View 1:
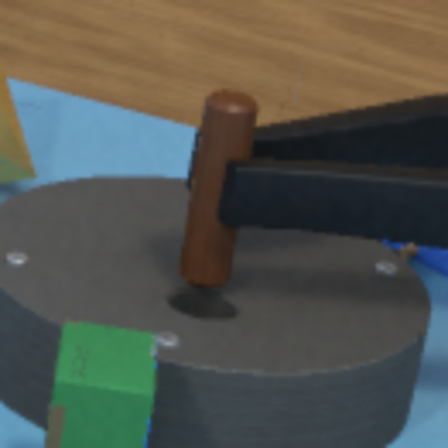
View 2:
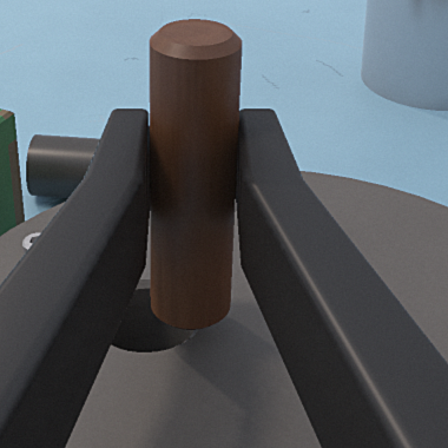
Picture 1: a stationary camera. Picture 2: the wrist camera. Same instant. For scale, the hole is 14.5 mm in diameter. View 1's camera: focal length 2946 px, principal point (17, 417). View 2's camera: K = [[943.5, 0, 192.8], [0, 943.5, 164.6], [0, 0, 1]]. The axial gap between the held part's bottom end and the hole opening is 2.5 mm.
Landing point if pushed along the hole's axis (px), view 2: (190, 323)
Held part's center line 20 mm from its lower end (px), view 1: (217, 192)
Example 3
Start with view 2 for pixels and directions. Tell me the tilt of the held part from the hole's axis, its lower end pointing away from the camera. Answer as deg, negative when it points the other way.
-1
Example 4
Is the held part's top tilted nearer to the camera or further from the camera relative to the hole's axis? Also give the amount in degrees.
1 degree further
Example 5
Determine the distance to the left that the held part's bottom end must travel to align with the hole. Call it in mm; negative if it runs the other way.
6
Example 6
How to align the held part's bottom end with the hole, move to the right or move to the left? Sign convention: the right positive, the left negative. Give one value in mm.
-6
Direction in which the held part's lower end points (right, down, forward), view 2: [-0.02, 0.87, 0.49]
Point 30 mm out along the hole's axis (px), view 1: (227, 172)
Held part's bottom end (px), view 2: (190, 310)
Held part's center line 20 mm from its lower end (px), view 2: (192, 186)
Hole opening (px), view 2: (146, 313)
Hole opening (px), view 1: (204, 303)
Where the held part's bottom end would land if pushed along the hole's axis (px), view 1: (201, 289)
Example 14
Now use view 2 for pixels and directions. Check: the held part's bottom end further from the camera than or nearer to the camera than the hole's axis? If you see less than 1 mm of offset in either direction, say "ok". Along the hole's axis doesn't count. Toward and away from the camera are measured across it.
Nearer
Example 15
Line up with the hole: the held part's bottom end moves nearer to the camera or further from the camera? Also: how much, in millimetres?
2 mm further
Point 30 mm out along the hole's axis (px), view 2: (142, 128)
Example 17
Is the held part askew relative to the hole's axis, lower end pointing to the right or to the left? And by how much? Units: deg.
1 degree left
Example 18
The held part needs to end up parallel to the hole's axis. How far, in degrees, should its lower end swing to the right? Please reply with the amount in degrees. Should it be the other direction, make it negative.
1
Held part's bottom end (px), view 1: (203, 279)
